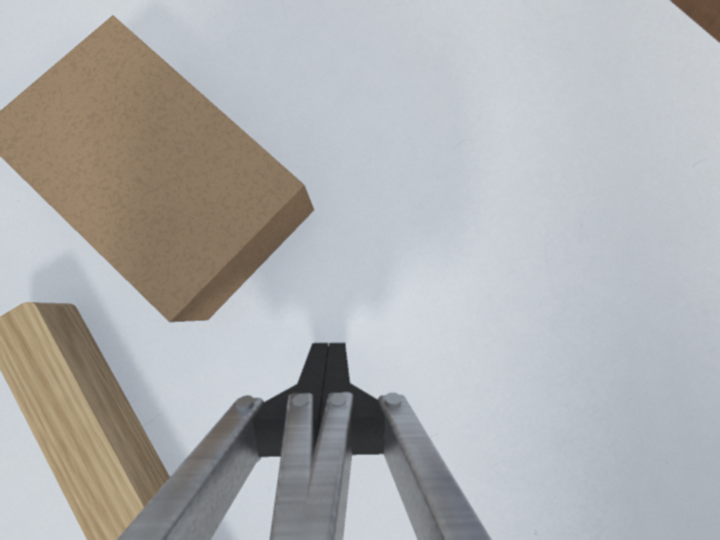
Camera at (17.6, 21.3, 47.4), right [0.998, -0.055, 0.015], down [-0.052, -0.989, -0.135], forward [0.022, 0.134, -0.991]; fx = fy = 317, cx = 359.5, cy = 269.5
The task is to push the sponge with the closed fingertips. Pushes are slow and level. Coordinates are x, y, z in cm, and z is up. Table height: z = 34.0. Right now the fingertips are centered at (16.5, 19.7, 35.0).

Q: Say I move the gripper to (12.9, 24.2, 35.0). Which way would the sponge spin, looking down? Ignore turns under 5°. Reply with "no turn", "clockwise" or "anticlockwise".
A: no turn
